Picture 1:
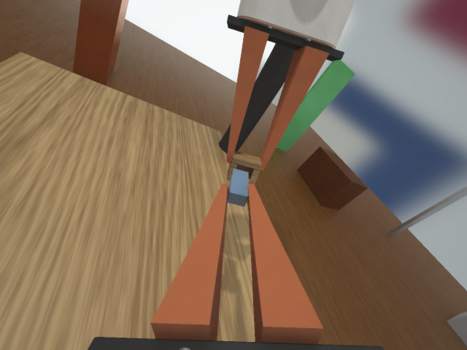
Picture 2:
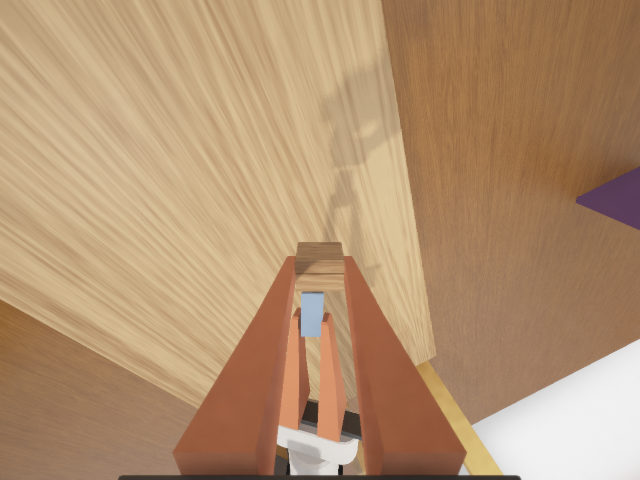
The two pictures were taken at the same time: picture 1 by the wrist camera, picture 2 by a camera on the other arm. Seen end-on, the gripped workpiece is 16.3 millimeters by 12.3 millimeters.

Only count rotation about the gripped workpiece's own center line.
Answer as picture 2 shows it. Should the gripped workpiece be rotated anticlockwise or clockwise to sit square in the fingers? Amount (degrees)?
15 degrees clockwise
